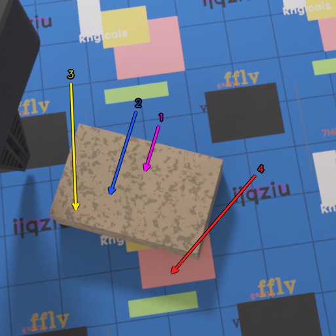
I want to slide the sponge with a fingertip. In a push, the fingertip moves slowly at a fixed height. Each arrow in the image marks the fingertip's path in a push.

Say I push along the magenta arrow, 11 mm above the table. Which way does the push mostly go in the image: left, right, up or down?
down

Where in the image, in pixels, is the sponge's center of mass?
(139, 192)

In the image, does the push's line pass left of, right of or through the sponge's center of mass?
Through it

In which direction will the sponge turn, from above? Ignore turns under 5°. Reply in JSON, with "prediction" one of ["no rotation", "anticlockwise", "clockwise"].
{"prediction": "no rotation"}
